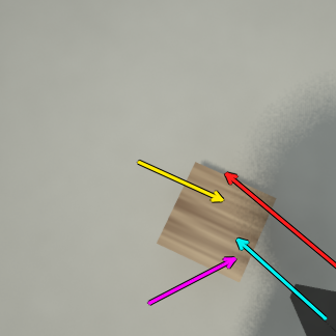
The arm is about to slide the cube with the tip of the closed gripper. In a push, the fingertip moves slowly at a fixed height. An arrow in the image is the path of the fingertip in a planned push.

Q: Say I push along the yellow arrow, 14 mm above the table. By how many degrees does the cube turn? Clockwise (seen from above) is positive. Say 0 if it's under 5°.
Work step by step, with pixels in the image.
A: The push goes from (139, 162) to (221, 199).
In the image, it goes mostly right.
The center of mass is at (218, 222).
The push's line passes above the center of mass.
Pushing right, above the center of mass, turns it clockwise.
Answer: 22
